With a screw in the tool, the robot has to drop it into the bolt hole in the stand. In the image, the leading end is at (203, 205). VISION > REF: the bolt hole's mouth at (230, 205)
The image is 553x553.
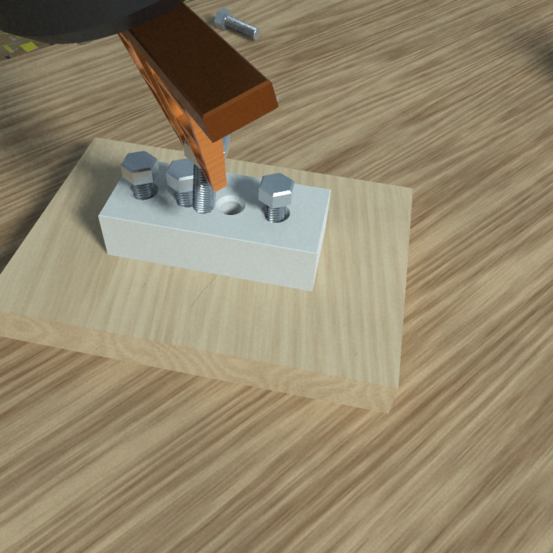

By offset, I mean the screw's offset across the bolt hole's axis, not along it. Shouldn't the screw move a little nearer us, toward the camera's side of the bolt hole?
No
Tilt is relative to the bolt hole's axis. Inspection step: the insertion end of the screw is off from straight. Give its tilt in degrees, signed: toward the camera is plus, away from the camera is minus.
-12°
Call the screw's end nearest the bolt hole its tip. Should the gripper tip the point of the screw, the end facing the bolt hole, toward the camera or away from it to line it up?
Toward the camera
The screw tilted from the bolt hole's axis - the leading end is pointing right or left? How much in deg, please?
left, 5°
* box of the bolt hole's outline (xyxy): [220, 198, 241, 212]
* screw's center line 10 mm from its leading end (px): (204, 187)
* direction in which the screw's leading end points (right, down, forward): [-0.14, 0.49, 0.86]
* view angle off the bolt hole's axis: 48°
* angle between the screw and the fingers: 24°
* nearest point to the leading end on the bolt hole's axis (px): (230, 168)
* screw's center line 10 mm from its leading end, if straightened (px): (202, 183)
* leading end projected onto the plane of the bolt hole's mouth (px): (206, 242)
